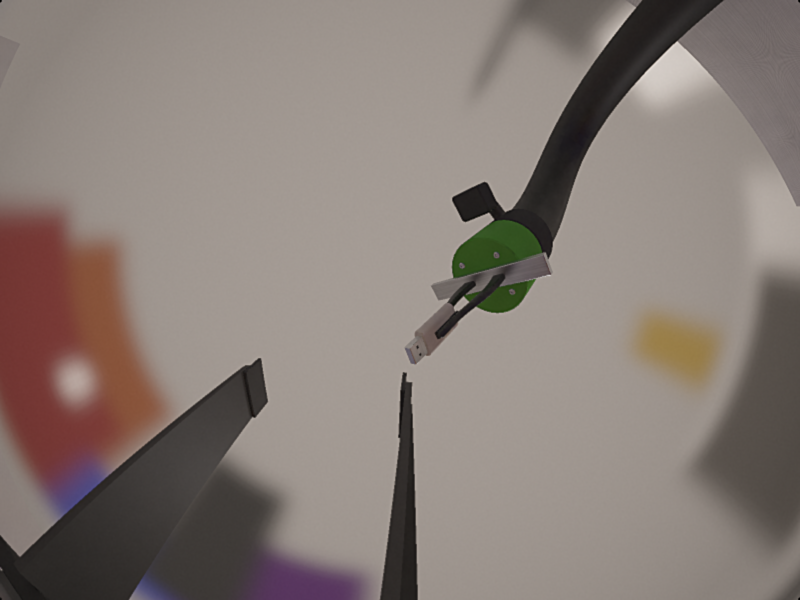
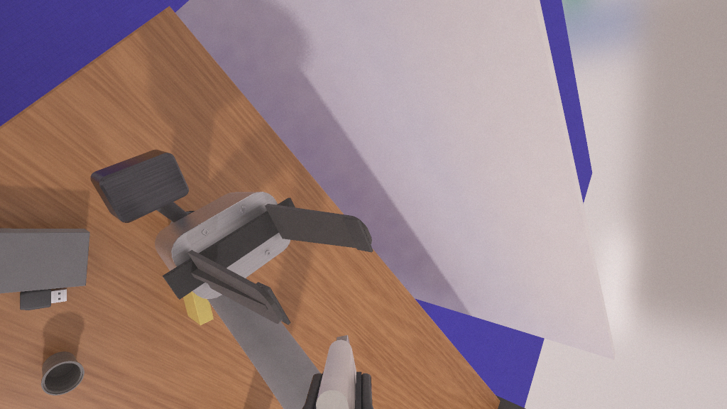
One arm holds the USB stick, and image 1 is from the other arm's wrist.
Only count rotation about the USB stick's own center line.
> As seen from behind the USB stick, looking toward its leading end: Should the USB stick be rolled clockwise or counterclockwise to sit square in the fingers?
clockwise
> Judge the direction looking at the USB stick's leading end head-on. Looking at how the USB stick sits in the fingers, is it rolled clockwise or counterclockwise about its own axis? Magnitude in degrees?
clockwise, 11 deg
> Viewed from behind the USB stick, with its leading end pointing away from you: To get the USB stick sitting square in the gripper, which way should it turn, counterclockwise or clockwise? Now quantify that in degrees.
clockwise, 11 deg
